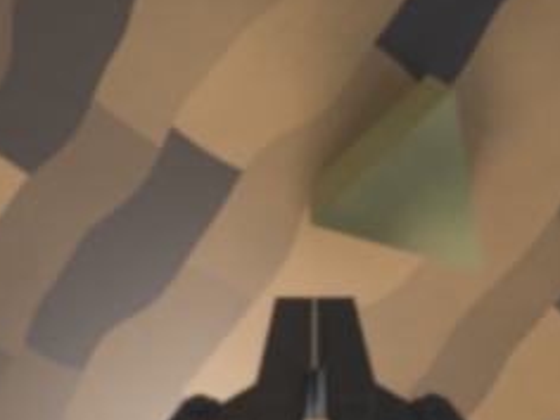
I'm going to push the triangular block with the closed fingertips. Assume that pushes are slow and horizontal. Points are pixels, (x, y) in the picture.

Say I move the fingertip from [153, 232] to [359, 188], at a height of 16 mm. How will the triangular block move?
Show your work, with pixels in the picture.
In the picture, it goes mostly right.
The center of mass is at [405, 179].
The push's line passes through the center of mass.
Pushing right, through the center of mass, slides it with almost no turn.
Answer: It slides along with almost no turn.
